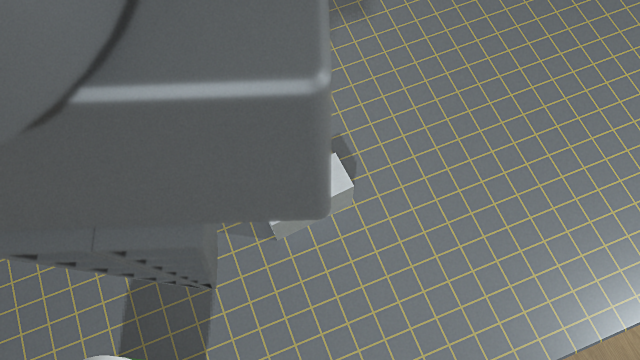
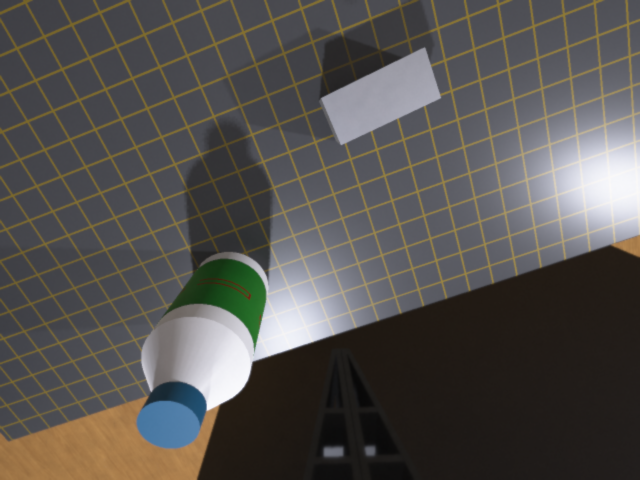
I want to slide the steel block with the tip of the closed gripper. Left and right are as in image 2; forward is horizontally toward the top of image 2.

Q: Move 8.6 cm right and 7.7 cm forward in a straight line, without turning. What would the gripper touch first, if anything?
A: Nothing
